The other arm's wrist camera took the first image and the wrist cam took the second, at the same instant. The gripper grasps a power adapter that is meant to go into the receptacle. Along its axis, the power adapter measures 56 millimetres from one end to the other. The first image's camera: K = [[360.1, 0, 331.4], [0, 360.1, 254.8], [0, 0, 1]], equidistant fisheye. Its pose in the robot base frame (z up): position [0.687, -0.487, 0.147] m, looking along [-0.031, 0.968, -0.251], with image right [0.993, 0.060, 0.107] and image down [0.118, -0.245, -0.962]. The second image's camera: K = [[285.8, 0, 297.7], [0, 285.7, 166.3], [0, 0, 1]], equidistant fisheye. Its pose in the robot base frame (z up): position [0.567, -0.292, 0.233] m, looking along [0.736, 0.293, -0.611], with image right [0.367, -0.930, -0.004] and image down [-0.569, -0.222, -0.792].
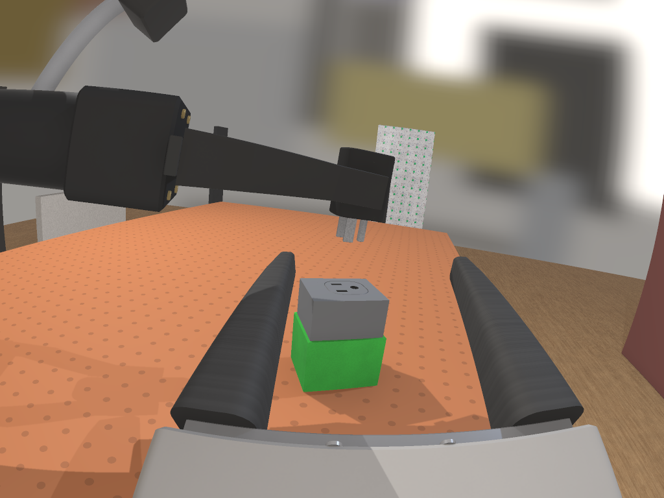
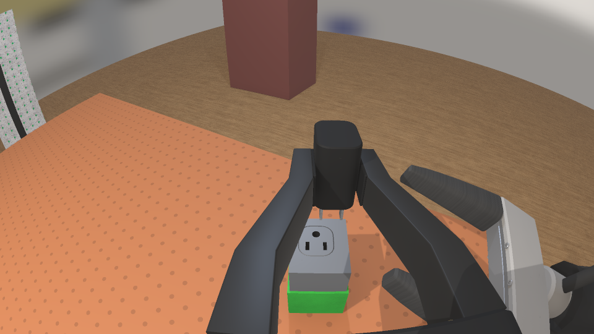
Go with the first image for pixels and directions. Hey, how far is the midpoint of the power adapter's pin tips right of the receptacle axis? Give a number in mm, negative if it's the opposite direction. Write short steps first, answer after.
Leading end at (351, 240), receptacle at (346, 287)
Gap along the axis ≈ 34.5 mm
Pushed straight in, it lands at (345, 291)
Its miss has a component of 0.5 px left
Scale that way ≈ 1.5 px/mm
Offset = 0.5 / 1.5 = 0.3 mm
Final answer: -0.3

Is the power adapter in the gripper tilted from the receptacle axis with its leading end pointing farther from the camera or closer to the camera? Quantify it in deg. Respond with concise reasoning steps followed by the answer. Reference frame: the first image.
If it were straight, the power adapter would be seen about 78° from end-on
It's seen about 79° from end-on
Its back end leans 79 - 78 = 1° farther from the camera, so its leading end points closer to the camera
Final answer: closer, 1 degree

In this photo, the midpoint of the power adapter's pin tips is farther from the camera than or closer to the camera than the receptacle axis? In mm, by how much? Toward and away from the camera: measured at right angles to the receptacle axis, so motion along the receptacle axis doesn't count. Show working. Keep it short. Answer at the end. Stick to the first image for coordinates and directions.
The first image: leading end at (351, 240), receptacle at (346, 287)
The second image: leading end at (329, 211), receptacle at (316, 240)
Let g be the gap along the axis, d the offset away from the first image's camera, and s the offset to the right in the first image
s ≈ -0.3 mm
In the first image it looks 29.9 mm out along the axis: 0.94 g + 0.33 d = 29.9
In the second image it looks 7.6 mm across the axis (right is positive): -0.96 d + 0.29 s = 7.6
Solving: g = 34.6 mm, d = -8.0 mm
Final answer: closer, 8.0 mm

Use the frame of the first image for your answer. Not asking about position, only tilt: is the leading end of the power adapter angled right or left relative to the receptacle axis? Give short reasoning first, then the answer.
Leading end at (351, 240)
50 mm back along its center line: (366, 161)
If it were straight, that would be at (360, 160)
The difference has a component of 5.2 px right
At about 1.64 px/mm, that's 5.2 / 1.64 = 3.2 mm
Its back end leans asin(3.2 / 50) = 4° that way, so its leading end points left
Final answer: left

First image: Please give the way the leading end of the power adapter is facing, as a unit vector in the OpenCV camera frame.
[-0.17, 0.96, 0.24]

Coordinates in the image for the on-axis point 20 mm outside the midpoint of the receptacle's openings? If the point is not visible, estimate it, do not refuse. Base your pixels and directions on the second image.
(317, 222)

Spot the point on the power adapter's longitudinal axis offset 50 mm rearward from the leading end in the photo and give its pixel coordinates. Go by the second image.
(336, 142)

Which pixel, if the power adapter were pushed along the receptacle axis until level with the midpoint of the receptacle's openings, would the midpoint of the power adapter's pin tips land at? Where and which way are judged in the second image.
(326, 243)

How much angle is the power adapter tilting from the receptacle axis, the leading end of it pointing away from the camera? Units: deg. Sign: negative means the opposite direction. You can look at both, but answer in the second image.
-4

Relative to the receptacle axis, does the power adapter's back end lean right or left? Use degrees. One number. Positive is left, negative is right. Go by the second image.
0
